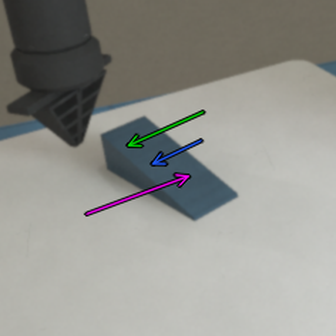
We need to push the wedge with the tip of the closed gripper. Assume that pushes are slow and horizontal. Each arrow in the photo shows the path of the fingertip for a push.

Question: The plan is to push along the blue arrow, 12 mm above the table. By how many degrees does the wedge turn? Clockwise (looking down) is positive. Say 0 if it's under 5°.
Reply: 0

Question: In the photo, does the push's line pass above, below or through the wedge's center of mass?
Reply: Through it

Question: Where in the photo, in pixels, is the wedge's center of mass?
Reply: [156, 164]

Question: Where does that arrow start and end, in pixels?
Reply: From [201, 140] to [153, 163]
